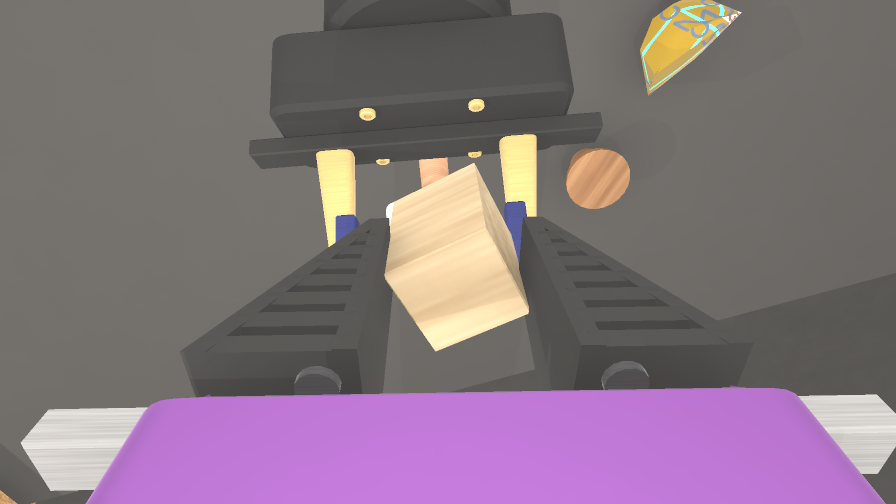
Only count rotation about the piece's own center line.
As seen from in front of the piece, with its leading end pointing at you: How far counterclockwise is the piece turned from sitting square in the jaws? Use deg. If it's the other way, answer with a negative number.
-27
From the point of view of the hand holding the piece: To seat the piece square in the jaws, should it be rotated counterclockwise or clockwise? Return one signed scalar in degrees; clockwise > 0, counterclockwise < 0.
27
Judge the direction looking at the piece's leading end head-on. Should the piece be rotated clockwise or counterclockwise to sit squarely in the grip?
counterclockwise
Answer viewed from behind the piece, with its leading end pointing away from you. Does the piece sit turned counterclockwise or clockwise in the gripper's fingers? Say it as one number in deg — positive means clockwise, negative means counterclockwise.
-27
